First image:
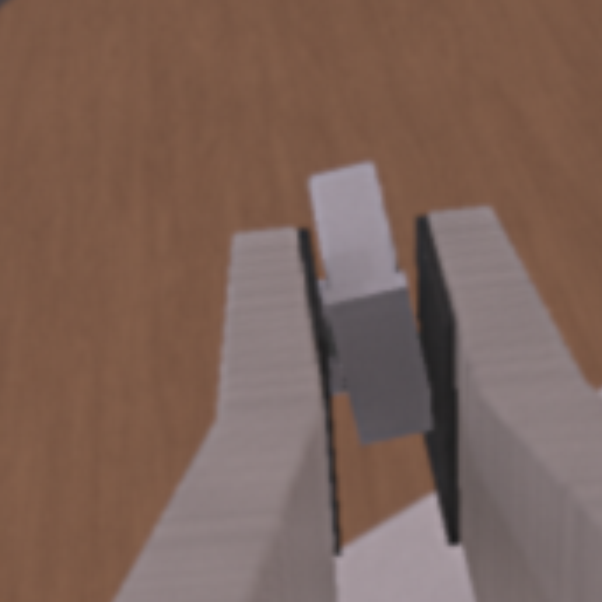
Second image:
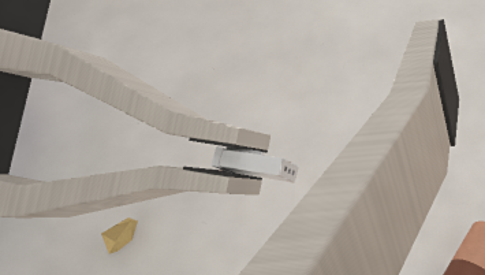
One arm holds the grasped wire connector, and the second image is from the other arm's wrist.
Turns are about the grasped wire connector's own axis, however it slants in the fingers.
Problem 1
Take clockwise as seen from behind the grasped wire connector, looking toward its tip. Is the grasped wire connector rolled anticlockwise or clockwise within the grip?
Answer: Anticlockwise
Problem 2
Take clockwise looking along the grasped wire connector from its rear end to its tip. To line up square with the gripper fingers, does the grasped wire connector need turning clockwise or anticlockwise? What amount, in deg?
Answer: Clockwise, 9°
